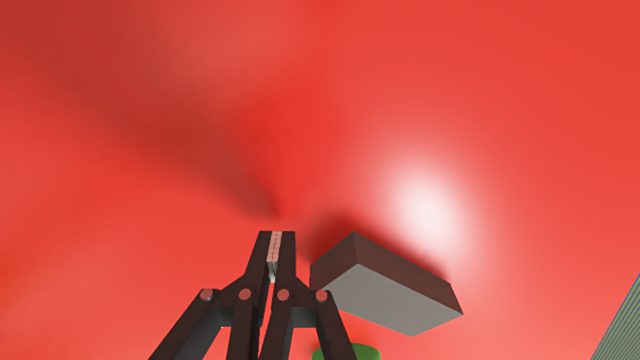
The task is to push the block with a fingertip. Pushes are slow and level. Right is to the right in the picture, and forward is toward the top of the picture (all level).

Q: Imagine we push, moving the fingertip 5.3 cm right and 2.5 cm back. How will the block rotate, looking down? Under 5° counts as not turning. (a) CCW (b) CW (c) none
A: b

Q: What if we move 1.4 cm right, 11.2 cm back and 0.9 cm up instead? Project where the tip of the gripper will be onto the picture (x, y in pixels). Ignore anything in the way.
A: [308, 345]

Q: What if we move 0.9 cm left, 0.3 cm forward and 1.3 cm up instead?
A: [255, 258]
